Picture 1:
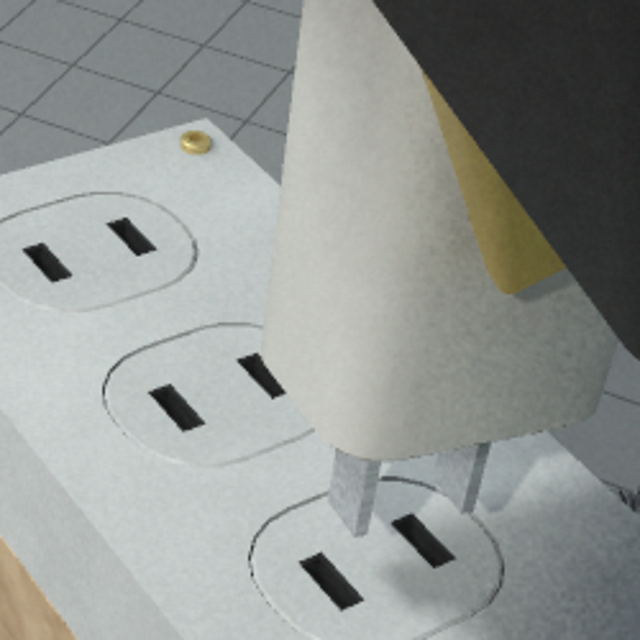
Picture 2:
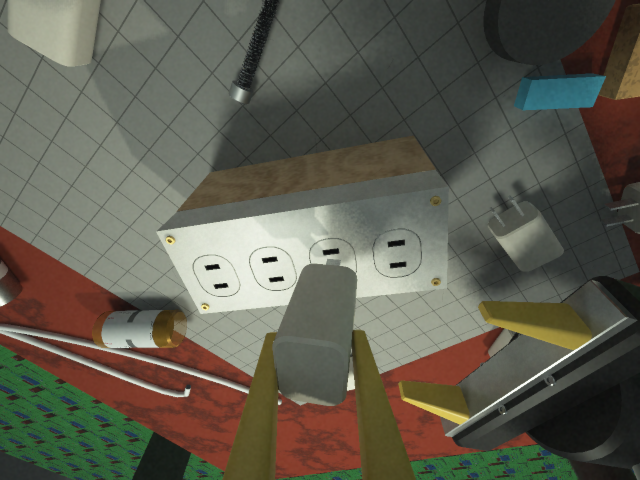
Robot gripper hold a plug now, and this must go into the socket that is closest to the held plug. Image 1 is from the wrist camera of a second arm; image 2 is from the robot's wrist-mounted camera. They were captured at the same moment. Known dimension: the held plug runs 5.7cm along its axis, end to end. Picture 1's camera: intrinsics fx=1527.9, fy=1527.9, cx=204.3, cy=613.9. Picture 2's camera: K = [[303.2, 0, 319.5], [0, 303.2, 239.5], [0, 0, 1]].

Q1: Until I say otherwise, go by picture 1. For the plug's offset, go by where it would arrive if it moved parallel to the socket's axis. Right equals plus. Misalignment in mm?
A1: 1 mm
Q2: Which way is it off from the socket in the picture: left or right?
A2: Right
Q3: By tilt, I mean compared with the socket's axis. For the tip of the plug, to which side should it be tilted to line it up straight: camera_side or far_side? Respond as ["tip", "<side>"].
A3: ["tip", "far_side"]
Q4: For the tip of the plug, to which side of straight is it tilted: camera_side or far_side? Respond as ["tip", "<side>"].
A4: ["tip", "camera_side"]
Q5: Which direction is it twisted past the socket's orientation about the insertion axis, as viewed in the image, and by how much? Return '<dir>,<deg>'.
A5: clockwise,11
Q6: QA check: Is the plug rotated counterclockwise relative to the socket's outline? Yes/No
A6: No
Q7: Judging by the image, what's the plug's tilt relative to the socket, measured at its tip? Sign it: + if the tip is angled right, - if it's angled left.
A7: 2°
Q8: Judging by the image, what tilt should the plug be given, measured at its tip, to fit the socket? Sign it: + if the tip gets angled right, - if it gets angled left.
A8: -2°
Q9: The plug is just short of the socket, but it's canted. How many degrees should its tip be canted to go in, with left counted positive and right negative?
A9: +2°
